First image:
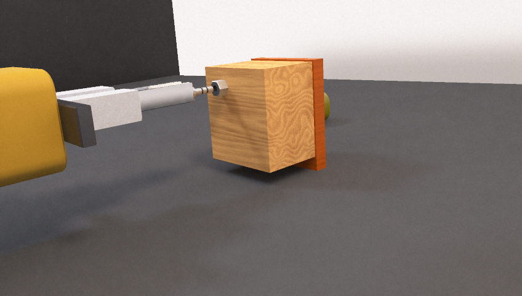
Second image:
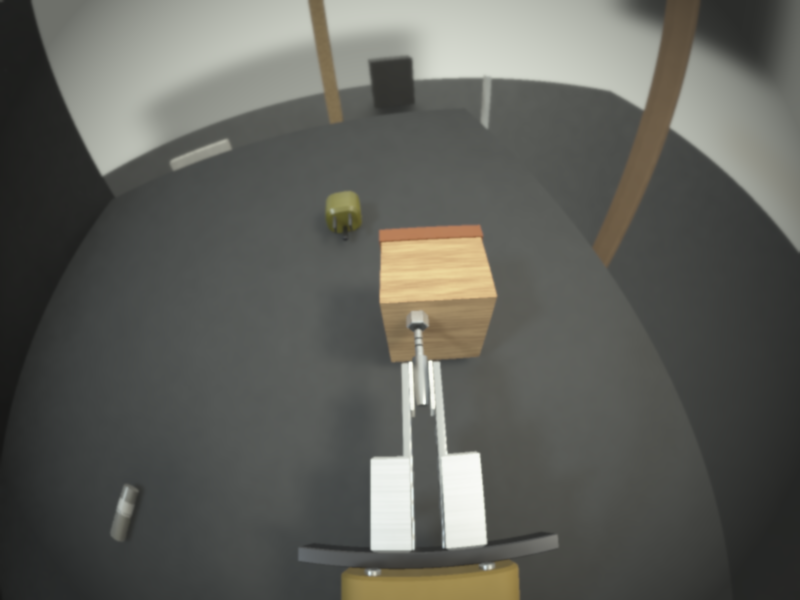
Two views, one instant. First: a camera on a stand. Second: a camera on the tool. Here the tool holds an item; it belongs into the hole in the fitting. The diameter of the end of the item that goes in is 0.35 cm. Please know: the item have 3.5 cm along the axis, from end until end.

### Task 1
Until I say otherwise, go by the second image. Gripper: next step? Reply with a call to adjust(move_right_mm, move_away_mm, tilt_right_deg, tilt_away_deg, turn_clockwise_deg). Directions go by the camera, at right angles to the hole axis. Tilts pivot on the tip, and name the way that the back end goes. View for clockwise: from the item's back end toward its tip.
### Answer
adjust(0.0, 0.2, 0, 0, 0)
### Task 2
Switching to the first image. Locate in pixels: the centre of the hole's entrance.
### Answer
x=215, y=88
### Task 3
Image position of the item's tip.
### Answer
x=212, y=88
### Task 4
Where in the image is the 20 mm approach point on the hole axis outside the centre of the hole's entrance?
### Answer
x=186, y=93
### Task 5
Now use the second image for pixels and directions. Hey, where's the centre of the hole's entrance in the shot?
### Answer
x=417, y=327
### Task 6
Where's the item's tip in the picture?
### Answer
x=418, y=330
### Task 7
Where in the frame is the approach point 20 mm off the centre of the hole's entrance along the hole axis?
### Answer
x=420, y=367
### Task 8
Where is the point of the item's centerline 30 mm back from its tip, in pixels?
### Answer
x=422, y=393
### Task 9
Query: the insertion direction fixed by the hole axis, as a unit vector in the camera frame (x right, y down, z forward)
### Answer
[-0.02, -0.79, 0.61]
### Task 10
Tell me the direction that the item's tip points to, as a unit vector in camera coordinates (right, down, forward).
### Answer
[-0.03, -0.79, 0.61]
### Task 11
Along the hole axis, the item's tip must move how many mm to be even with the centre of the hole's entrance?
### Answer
2.0 mm
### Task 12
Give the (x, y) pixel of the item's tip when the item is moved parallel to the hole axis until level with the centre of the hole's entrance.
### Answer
x=417, y=326
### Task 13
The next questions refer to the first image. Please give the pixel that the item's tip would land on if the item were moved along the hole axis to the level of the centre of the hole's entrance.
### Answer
x=214, y=88
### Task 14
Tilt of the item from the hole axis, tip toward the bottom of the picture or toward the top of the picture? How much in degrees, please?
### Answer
0 degrees
